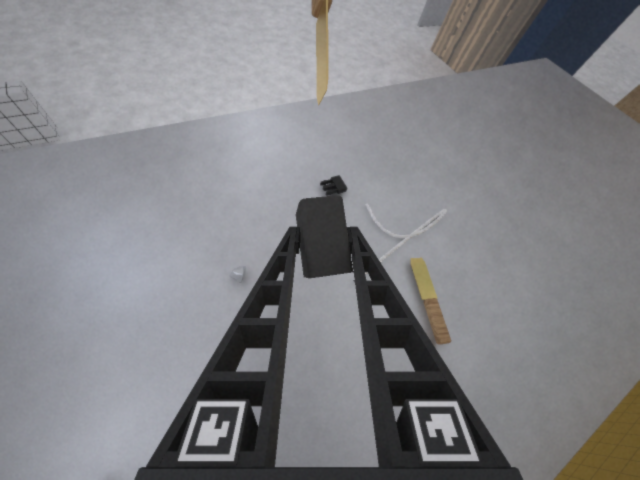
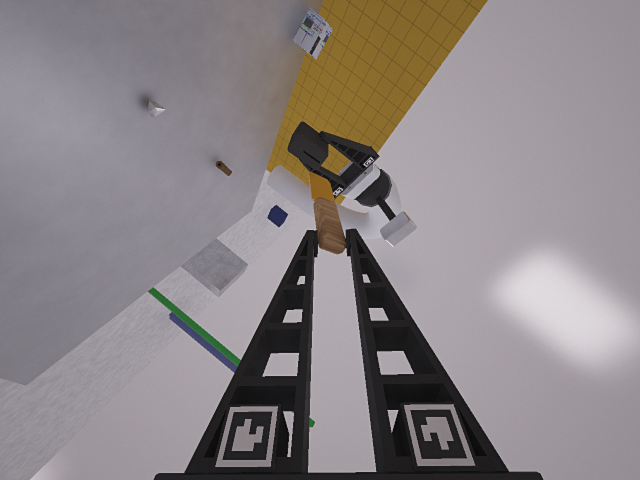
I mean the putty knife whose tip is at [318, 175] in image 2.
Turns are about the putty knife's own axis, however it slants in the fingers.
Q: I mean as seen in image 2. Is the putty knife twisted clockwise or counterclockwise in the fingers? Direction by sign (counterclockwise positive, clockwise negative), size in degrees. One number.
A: -30
